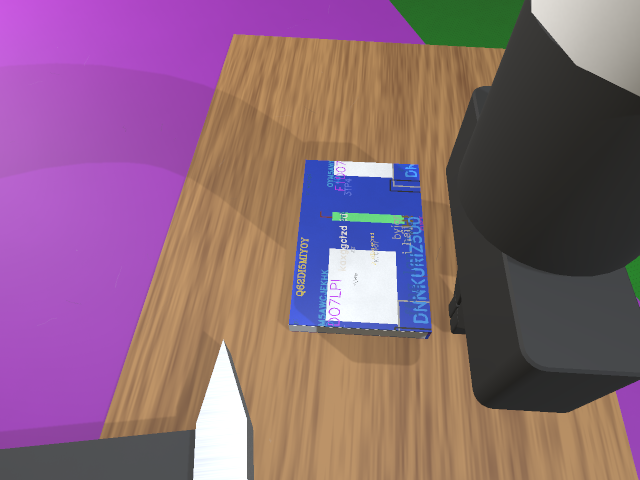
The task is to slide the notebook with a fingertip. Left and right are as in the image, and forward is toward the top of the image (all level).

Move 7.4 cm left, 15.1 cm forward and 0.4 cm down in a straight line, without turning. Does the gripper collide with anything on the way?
Yes.
